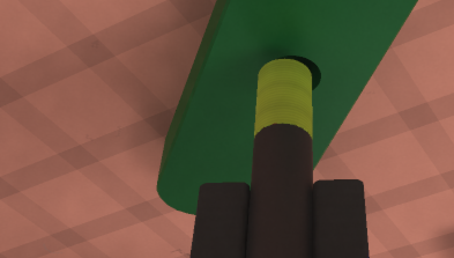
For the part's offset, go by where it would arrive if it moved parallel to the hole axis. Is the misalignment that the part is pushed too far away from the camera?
No
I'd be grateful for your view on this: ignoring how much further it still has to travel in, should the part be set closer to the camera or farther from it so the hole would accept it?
farther
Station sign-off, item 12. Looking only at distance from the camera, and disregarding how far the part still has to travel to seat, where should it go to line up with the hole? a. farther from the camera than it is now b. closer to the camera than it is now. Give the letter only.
a
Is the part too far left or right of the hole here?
left
